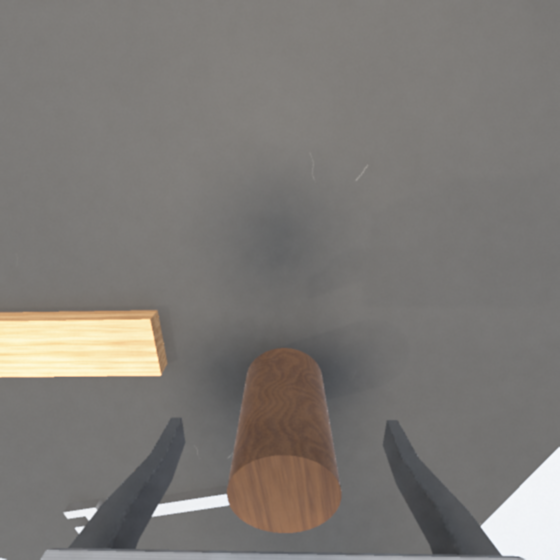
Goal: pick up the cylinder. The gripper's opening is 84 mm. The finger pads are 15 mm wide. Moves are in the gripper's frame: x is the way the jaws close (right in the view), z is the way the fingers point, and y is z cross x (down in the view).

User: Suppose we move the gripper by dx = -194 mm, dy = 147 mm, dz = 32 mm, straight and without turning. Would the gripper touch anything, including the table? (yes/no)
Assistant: yes
